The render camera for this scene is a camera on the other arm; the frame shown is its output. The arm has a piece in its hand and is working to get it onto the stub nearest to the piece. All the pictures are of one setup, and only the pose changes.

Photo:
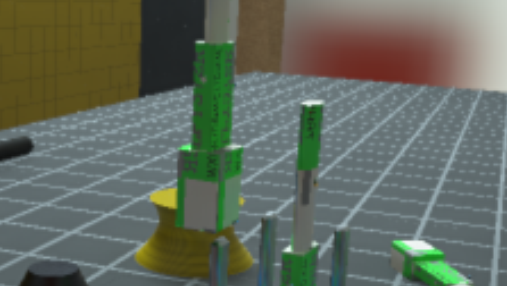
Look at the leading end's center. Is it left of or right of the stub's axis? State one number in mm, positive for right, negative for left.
-3.5

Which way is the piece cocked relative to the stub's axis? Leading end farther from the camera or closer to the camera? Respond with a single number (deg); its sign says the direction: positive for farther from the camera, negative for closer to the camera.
0

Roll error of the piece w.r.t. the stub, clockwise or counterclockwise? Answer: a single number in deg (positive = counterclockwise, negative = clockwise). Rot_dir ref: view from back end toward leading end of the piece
+1

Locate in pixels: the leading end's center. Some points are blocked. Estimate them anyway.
[207, 223]

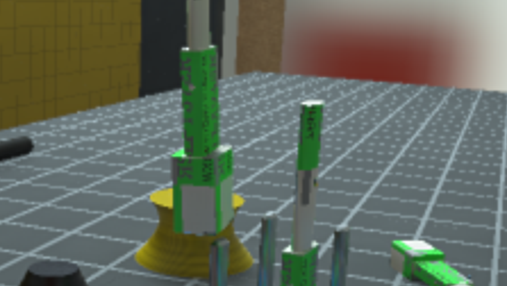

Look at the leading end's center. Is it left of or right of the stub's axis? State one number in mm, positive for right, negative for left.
-4.3

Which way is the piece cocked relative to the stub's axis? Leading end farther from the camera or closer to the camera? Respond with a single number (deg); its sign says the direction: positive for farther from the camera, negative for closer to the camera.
+2

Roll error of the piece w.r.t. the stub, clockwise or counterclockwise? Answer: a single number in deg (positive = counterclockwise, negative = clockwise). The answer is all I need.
+7

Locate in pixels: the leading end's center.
[204, 225]

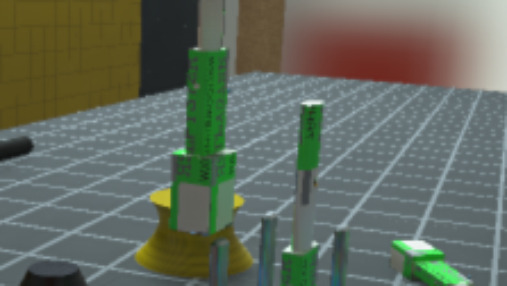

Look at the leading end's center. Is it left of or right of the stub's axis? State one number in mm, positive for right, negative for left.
-5.1

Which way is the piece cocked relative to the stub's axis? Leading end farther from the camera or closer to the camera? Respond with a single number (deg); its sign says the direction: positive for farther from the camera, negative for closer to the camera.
0

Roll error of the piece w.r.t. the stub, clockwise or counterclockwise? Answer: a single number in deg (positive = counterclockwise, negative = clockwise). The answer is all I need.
0

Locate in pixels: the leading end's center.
[201, 226]
